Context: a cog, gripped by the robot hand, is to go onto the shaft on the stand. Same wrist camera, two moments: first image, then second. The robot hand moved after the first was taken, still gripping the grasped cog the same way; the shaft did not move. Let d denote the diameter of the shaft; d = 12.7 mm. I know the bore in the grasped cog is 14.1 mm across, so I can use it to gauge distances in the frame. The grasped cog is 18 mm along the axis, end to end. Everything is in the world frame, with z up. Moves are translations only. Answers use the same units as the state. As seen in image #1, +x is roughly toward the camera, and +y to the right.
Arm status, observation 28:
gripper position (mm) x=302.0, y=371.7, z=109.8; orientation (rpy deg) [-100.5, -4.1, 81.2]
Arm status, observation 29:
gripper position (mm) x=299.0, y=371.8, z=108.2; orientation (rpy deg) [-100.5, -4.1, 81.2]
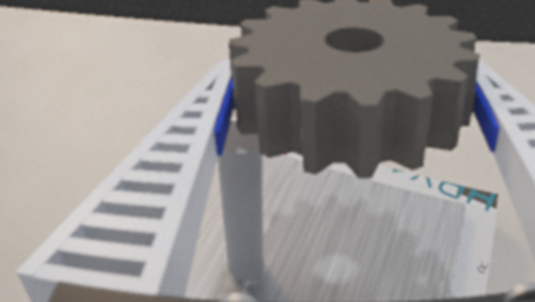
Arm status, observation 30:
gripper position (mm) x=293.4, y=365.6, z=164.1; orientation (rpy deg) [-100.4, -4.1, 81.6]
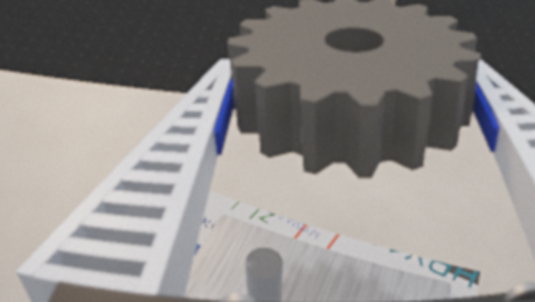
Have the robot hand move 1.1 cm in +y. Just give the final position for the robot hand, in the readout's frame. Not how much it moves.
x=293.4, y=376.6, z=164.1
